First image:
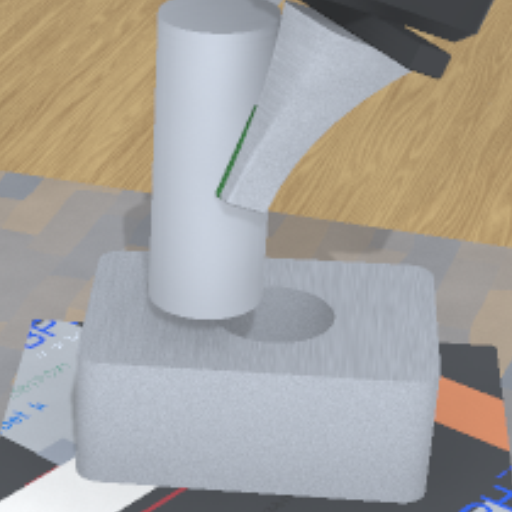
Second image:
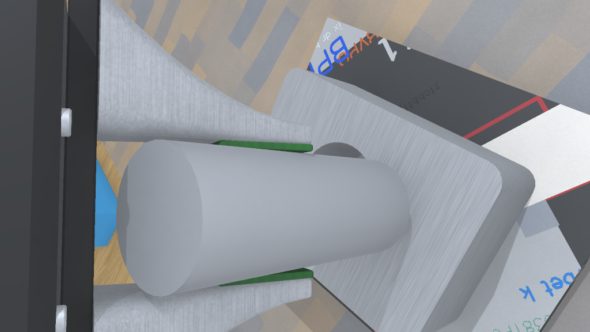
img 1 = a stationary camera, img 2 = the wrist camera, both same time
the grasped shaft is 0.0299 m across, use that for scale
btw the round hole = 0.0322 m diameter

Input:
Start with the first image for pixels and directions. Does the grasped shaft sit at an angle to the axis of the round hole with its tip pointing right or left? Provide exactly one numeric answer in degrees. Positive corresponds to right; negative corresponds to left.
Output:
0

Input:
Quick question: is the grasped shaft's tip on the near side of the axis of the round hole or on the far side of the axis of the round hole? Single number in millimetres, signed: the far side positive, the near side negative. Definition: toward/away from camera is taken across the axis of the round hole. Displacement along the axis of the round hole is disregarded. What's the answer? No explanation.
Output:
-2.8

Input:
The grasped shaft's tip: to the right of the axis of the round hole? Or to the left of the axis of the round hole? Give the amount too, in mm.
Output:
left, 18.3 mm

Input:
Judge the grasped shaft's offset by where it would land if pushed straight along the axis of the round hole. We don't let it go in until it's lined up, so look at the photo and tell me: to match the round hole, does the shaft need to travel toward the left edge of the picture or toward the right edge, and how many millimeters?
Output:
Toward the right edge, 18.3 mm

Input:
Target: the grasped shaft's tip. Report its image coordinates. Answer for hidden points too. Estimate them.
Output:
(205, 292)

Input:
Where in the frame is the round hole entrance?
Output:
(273, 313)

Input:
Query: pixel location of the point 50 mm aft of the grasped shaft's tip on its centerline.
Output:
(214, 114)

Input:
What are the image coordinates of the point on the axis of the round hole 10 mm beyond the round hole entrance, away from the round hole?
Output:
(276, 280)

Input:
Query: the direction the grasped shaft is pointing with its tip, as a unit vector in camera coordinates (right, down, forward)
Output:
[0.03, 0.83, 0.56]

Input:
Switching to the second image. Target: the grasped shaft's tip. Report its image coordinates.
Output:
(366, 206)

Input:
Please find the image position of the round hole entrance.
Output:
(334, 186)

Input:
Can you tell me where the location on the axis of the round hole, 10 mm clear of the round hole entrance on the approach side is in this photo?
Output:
(317, 186)

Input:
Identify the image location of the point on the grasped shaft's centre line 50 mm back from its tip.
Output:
(253, 211)

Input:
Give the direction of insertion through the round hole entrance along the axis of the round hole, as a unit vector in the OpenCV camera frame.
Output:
[0.66, 0.04, 0.75]

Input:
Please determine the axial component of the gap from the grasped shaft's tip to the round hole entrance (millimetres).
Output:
6.8 mm

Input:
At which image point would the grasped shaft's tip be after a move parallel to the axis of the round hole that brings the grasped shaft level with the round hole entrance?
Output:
(377, 205)

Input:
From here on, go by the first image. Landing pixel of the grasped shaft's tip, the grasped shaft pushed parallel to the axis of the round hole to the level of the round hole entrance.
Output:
(204, 315)
